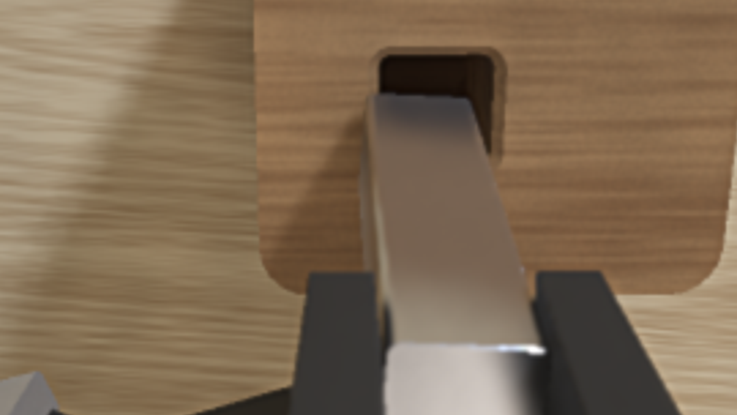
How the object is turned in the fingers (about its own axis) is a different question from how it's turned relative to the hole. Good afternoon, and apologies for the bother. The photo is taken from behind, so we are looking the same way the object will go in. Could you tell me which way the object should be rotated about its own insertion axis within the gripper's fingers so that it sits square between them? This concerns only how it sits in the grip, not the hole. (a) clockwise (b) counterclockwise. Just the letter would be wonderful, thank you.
b
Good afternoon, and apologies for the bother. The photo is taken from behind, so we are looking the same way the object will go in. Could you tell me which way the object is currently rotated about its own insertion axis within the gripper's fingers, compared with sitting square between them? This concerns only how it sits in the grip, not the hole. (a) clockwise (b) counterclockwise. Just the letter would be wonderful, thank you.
a
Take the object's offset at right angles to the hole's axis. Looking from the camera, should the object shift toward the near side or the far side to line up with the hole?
Near side
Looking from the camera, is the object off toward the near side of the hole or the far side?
Far side
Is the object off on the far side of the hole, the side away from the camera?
Yes
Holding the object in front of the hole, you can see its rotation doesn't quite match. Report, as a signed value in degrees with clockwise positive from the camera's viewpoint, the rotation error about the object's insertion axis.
+3 degrees
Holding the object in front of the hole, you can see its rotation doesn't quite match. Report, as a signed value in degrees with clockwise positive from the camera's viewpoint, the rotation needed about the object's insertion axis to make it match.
-3 degrees
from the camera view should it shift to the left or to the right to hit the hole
to the right
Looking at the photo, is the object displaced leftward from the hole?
Yes
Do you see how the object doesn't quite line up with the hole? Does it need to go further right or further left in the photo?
It needs to go further right.
